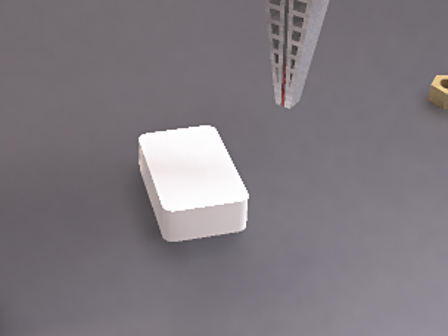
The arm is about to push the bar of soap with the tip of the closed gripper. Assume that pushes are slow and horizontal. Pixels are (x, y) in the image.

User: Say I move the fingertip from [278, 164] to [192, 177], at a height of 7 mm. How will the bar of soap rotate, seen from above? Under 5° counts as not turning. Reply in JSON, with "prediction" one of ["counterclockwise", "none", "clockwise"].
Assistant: {"prediction": "counterclockwise"}
